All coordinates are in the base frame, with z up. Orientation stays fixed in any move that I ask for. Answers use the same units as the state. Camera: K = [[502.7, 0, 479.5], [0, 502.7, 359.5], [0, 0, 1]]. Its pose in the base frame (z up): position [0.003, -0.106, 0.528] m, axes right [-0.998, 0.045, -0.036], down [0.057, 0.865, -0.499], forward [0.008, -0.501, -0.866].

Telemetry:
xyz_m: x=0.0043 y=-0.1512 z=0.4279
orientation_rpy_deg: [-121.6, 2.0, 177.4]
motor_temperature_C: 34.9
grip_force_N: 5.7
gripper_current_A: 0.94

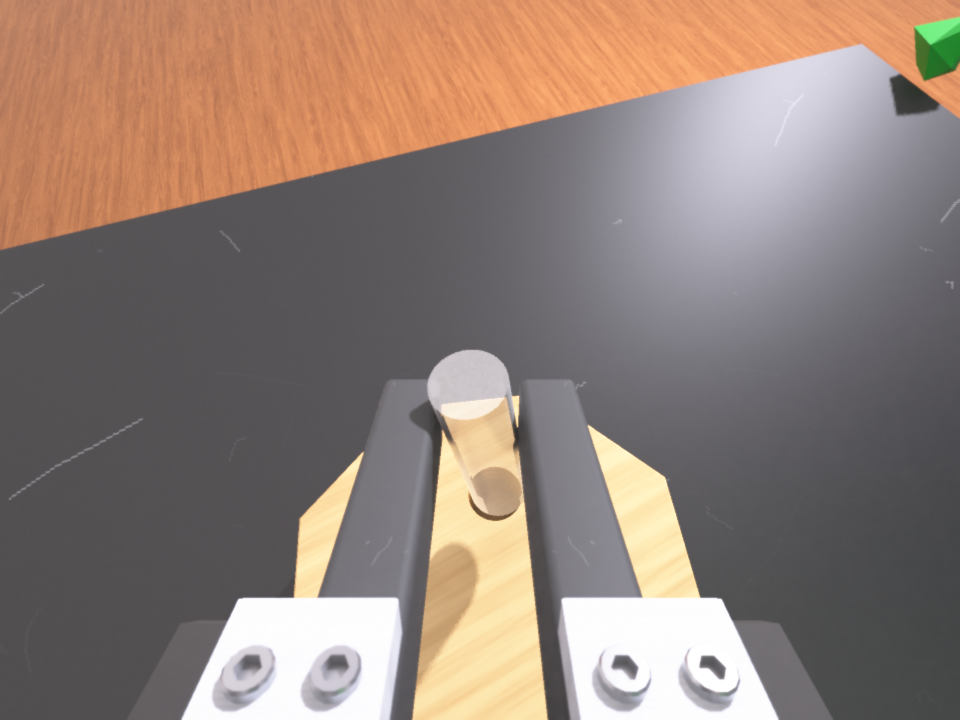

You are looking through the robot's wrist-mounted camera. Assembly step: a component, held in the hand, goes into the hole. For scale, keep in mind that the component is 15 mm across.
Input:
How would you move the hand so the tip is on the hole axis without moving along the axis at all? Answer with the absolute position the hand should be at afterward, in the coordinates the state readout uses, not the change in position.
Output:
x=0.0054 y=-0.1532 z=0.4279
